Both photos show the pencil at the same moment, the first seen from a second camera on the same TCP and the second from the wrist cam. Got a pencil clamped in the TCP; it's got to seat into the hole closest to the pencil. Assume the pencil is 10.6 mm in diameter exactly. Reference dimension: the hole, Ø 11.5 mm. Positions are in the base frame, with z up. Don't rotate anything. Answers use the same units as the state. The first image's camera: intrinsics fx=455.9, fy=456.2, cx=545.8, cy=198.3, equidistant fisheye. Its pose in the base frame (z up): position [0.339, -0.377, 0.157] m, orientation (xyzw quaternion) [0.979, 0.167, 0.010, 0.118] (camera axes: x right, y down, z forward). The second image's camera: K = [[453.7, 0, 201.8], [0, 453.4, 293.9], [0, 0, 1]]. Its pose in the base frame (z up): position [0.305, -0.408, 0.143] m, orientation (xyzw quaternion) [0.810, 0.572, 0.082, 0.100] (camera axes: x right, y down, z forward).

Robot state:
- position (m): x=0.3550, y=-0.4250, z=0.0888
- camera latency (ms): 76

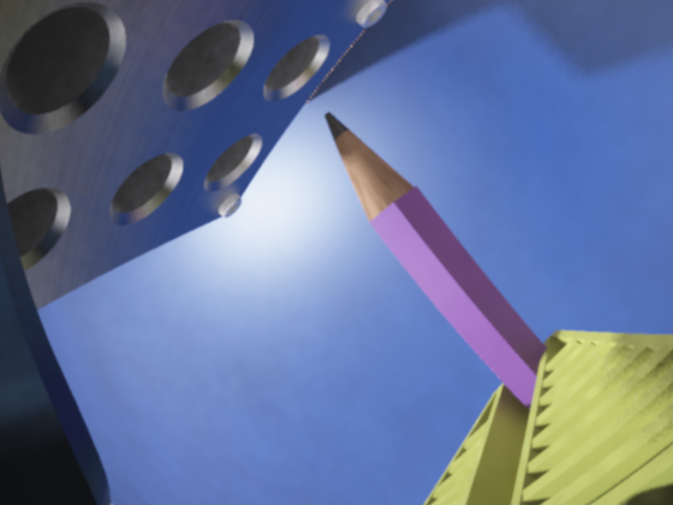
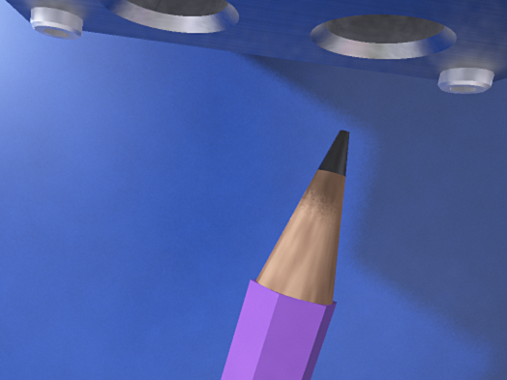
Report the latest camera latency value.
76 ms
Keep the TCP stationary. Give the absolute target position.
x=0.3550, y=-0.4250, z=0.0888
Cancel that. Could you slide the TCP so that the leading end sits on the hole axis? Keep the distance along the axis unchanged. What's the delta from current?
x=0.0007, y=0.0015, z=0.0004
